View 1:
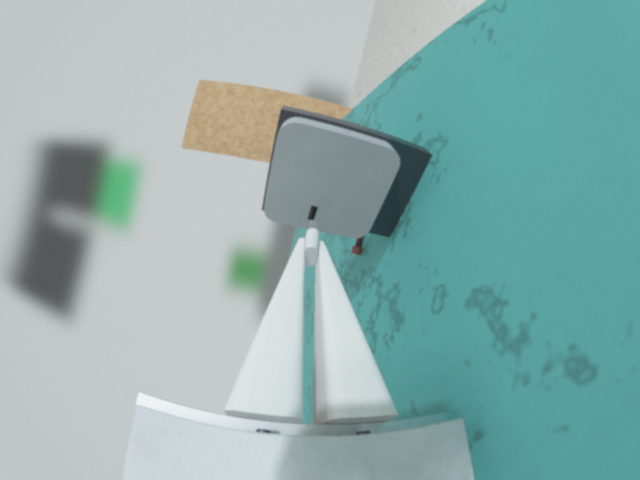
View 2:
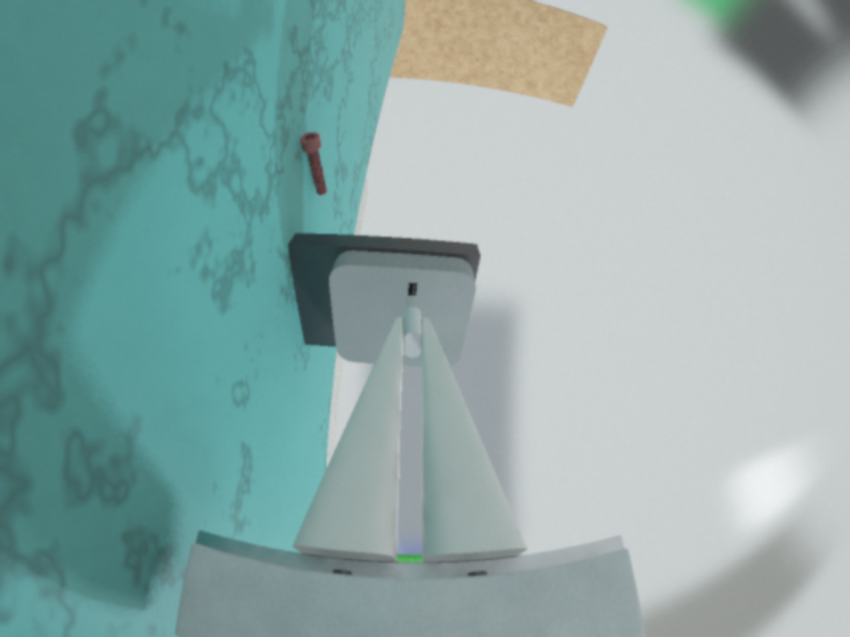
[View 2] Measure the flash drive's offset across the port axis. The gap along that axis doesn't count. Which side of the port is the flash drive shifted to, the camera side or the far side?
The camera side, 1.9 mm.
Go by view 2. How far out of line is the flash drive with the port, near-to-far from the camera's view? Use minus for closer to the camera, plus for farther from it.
-1.9 mm
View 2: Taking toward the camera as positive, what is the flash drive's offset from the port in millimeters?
1.9 mm
